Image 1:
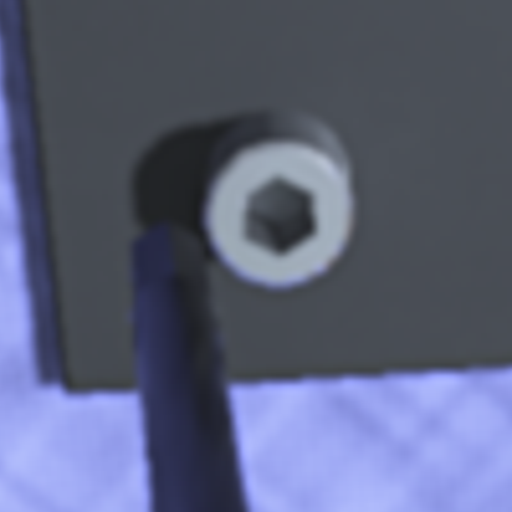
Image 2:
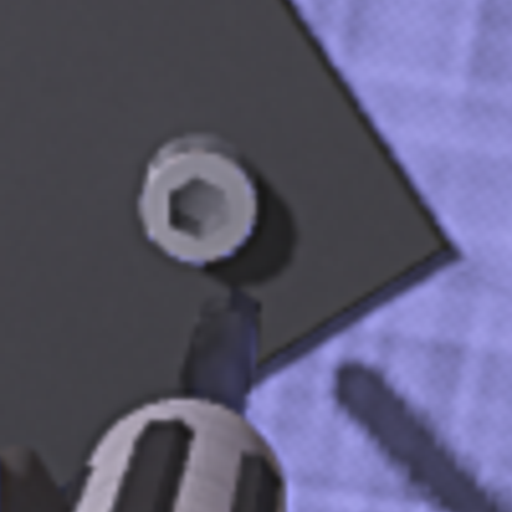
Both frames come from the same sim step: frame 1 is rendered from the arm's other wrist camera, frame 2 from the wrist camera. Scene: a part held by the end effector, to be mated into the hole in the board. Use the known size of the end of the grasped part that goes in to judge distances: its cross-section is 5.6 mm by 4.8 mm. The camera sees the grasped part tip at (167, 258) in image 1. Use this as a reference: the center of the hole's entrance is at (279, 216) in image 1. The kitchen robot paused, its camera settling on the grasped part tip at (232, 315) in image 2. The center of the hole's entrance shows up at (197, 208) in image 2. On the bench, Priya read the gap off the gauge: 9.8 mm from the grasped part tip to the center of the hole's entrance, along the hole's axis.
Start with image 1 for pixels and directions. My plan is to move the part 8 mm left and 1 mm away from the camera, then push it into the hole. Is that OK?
No. That move goes the wrong way. Swing the part's rear end 4° left, pivoting on its tip. Roll it 5° counterclockwise, as seen from its rear end. Move the part 8 mm right and 1 mm away from the camera. Then guide it straight in.
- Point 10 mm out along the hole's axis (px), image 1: (281, 270)
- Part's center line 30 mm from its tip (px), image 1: (192, 452)
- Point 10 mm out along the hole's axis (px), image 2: (193, 236)
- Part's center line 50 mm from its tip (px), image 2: (188, 486)
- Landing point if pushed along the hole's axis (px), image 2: (234, 284)
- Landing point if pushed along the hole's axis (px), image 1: (170, 207)
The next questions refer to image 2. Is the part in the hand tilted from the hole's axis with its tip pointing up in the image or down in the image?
Down
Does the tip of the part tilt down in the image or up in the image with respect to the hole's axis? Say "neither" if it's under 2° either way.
Down
